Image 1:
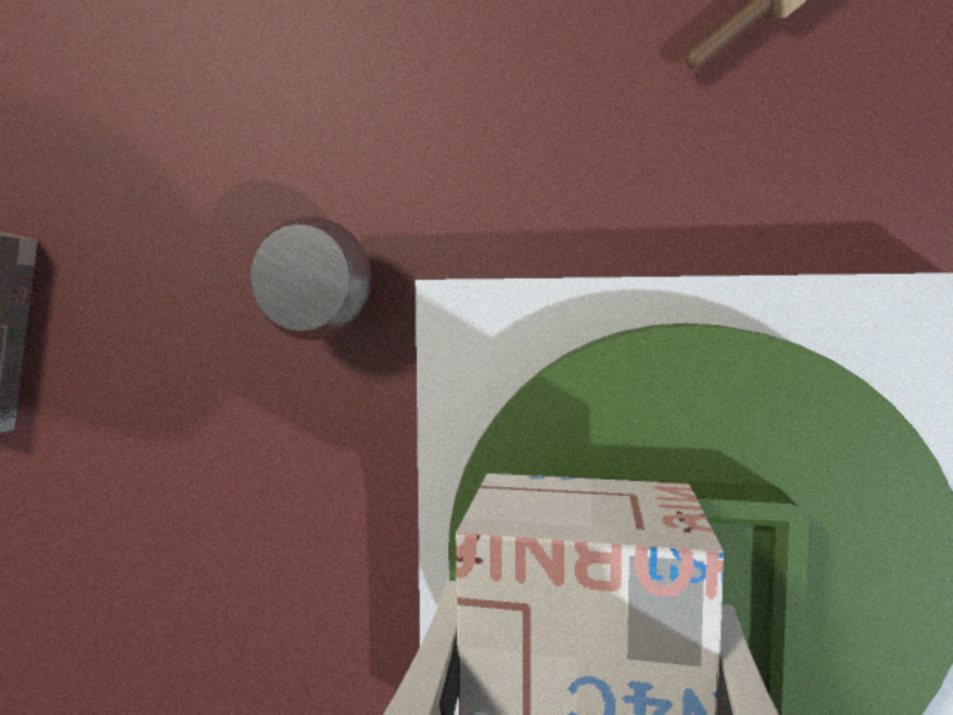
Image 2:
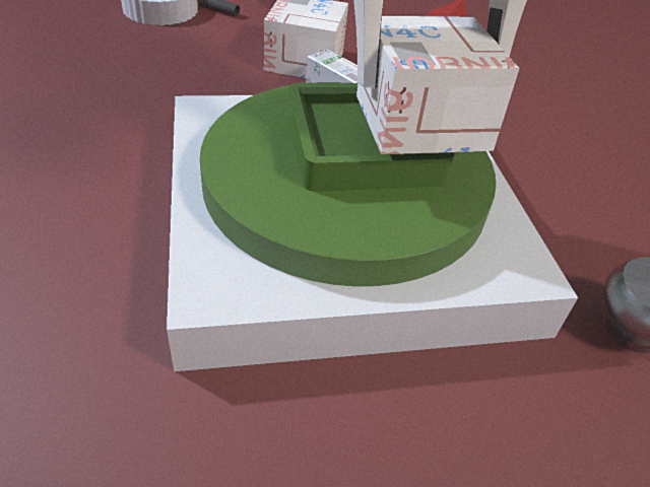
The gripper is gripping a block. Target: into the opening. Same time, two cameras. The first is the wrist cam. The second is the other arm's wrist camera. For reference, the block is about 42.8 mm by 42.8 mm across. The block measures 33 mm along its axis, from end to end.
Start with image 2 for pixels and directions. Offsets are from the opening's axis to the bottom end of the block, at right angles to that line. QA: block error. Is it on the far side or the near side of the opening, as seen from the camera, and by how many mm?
Near side, 6.2 mm
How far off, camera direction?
6.2 mm too close to the camera.
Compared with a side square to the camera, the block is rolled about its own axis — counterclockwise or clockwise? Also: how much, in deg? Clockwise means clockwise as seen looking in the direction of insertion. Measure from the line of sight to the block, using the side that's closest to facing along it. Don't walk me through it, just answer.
Counterclockwise, 22 degrees
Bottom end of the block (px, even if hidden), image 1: (583, 571)
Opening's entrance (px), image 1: (664, 622)
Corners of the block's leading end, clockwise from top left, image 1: (489, 475), (686, 485), (680, 670), (490, 650)
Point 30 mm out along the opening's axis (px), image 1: (686, 711)
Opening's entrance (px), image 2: (367, 118)
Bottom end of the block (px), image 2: (421, 122)
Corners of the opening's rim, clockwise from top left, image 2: (303, 89), (407, 88), (438, 149), (319, 153)
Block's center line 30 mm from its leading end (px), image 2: (436, 48)
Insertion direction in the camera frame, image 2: [-0.08, 0.72, 0.69]
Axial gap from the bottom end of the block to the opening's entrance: 5.8 mm
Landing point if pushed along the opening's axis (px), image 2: (418, 135)
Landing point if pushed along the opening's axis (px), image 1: (583, 560)
